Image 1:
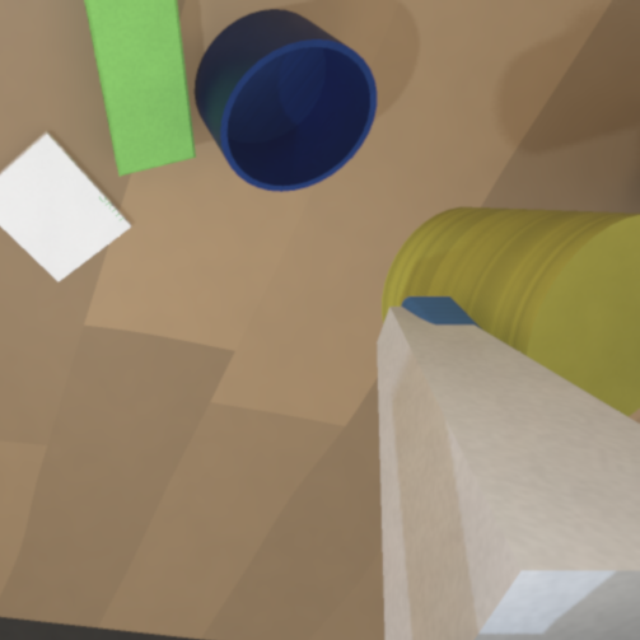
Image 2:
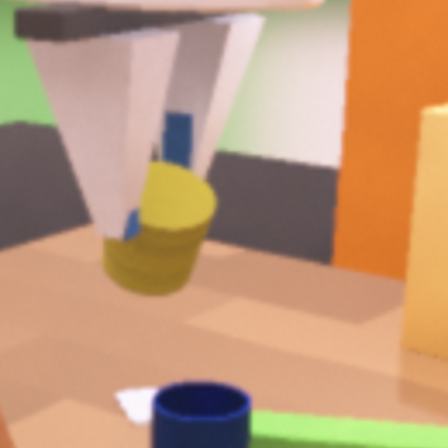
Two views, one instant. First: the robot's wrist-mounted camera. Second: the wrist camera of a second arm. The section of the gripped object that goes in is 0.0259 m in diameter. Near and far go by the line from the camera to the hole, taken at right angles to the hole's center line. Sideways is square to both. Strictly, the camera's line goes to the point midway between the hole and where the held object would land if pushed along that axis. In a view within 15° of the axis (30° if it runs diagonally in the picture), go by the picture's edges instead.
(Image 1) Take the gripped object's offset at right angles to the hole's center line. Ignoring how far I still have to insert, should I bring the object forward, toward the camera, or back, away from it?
I should bring it forward.
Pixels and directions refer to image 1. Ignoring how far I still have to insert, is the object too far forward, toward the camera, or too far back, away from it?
It's too far back.
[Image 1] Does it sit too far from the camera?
Yes.
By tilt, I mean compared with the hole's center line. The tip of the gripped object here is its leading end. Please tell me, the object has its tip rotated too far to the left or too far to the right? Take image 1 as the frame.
Too far to the left.
